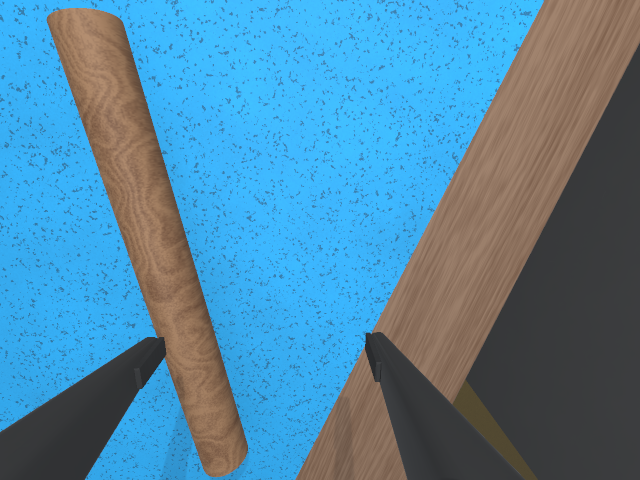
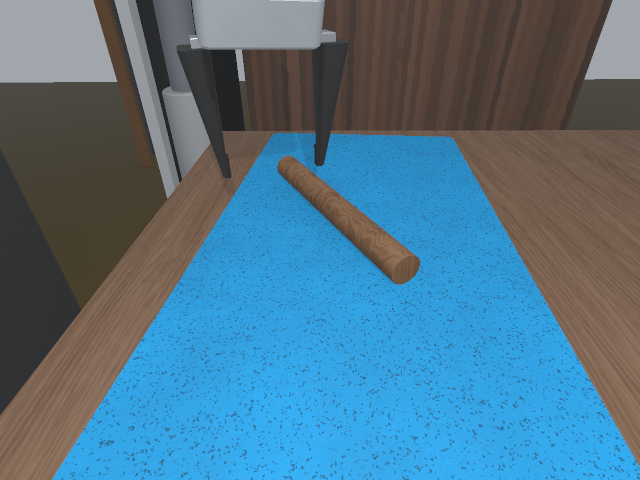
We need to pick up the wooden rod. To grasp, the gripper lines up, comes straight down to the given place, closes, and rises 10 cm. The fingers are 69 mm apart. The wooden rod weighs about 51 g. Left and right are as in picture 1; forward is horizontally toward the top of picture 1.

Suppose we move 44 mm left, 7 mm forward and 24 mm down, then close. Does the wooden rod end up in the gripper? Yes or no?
No
